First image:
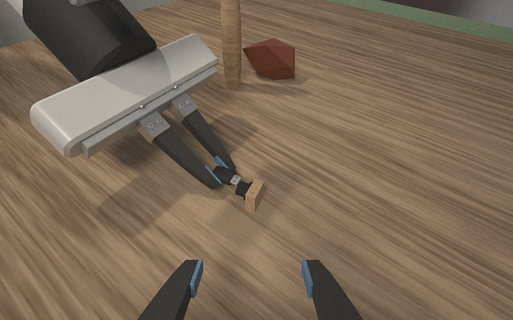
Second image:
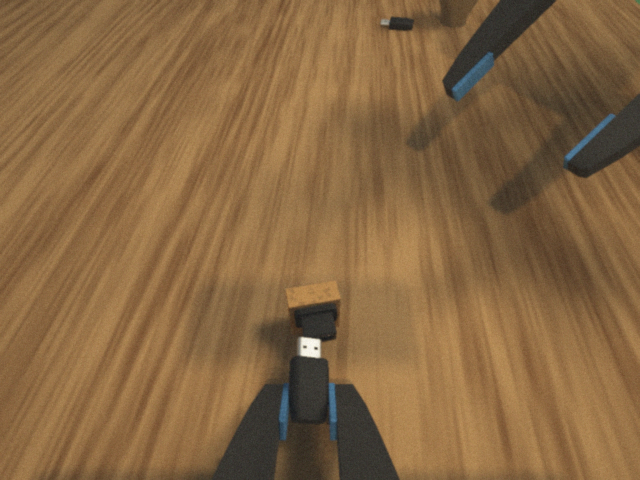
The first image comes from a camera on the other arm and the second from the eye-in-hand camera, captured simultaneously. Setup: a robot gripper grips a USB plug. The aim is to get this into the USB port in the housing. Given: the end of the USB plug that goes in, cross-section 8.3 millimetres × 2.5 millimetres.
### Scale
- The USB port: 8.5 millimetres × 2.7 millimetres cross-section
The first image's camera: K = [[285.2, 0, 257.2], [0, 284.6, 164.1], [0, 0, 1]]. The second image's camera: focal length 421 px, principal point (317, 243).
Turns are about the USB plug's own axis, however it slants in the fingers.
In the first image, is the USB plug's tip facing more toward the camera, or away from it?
Toward
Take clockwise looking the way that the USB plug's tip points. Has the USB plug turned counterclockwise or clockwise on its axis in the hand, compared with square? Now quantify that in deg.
19 degrees clockwise
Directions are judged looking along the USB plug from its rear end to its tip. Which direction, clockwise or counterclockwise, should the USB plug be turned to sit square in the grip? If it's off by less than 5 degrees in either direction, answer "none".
Counterclockwise
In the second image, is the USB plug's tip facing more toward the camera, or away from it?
Away
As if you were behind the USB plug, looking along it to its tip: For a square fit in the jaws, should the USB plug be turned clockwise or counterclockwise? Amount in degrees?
19 degrees counterclockwise
